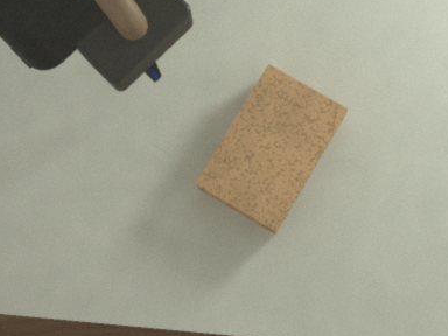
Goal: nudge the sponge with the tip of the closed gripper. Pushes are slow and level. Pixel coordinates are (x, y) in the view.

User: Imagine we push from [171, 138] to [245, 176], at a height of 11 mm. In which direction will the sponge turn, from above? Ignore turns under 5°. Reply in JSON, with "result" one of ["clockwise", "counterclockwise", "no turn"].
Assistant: {"result": "counterclockwise"}
